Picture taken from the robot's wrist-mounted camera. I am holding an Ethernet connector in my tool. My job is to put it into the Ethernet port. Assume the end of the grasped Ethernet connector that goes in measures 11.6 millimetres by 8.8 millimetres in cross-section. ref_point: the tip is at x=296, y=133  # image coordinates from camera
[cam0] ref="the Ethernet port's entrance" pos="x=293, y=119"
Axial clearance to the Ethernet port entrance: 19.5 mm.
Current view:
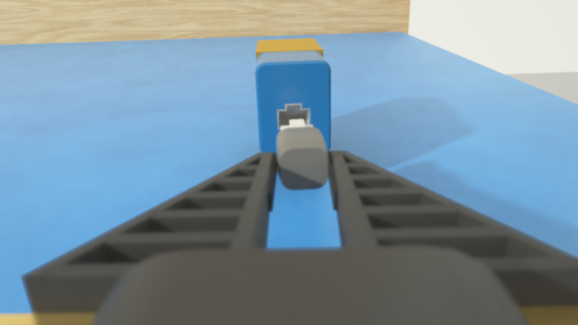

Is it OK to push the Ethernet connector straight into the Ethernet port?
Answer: Yes. It's lined up and straight, so push it straight in.

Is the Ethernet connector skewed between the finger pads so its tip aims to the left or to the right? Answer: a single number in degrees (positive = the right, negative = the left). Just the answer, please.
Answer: -4

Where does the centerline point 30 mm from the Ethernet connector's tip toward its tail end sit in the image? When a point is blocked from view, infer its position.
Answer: x=303, y=163

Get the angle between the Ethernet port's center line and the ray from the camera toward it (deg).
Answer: 16°

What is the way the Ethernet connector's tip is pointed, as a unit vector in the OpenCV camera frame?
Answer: [-0.05, -0.36, 0.93]

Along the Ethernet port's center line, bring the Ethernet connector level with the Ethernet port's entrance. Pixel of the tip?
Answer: x=293, y=119

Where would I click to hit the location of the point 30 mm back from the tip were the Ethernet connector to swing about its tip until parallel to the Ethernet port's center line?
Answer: x=302, y=163
